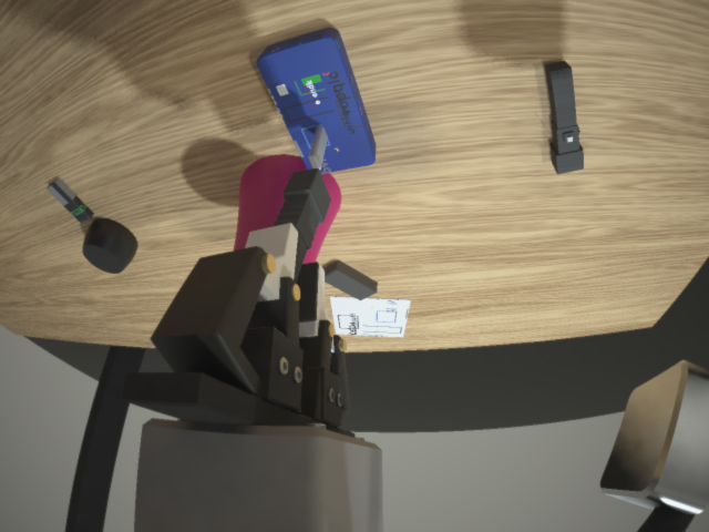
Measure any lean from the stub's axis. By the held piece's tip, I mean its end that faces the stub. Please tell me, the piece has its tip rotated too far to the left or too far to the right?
Too far to the right.
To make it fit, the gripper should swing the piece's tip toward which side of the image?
Left
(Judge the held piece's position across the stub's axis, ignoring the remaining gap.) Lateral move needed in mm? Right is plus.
-1 mm
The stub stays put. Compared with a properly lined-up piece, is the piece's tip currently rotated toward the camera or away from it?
The tip is rotated 3° away from the camera.
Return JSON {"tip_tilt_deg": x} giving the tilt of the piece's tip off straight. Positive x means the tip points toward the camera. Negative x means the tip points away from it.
{"tip_tilt_deg": -3}
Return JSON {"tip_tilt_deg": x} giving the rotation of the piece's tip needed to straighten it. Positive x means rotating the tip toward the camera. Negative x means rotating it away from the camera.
{"tip_tilt_deg": 3}
